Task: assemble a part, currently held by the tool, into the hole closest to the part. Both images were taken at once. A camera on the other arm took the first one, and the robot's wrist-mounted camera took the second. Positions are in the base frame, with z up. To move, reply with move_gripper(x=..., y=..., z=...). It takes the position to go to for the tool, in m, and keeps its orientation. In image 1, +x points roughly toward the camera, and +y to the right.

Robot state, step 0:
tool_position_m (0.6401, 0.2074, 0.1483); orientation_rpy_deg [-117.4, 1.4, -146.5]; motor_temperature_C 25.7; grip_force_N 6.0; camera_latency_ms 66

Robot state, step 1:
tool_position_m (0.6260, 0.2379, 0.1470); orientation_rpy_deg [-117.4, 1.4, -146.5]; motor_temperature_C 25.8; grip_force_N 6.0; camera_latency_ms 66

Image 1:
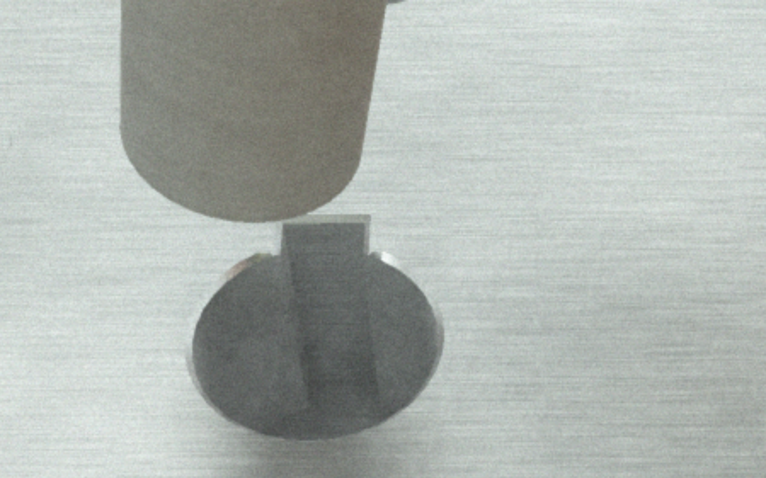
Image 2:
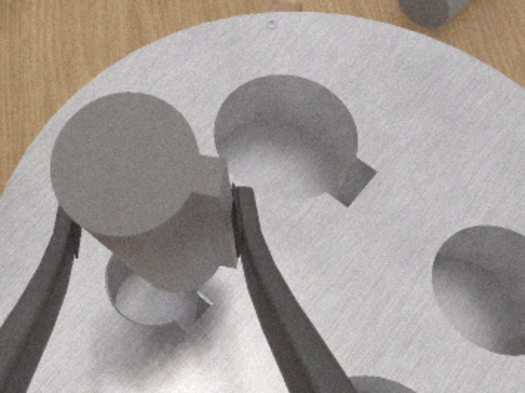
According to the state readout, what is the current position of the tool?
(0.6260, 0.2379, 0.1470)
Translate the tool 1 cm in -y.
move_gripper(x=0.6260, y=0.2279, z=0.1470)
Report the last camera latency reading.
66 ms
